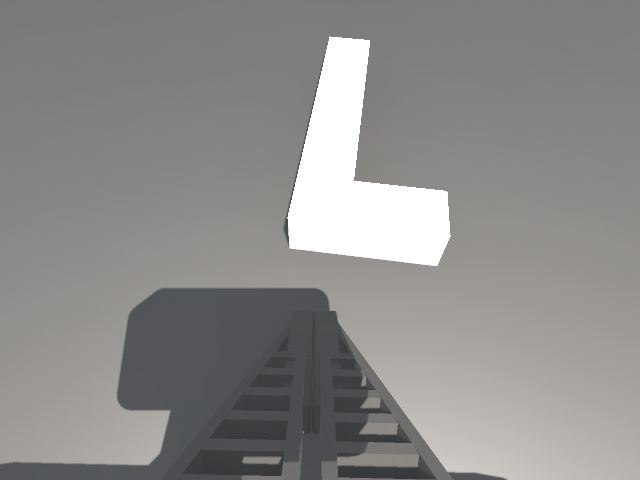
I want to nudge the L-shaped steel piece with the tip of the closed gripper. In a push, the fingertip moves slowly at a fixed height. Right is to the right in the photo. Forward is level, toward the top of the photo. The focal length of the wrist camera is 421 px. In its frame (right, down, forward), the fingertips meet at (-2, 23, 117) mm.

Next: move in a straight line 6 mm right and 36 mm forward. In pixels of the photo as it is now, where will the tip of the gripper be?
(334, 221)

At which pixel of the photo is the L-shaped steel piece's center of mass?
(347, 145)

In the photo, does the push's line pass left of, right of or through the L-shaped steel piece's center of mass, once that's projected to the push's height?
Through it

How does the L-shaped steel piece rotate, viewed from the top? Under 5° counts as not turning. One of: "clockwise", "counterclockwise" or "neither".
neither
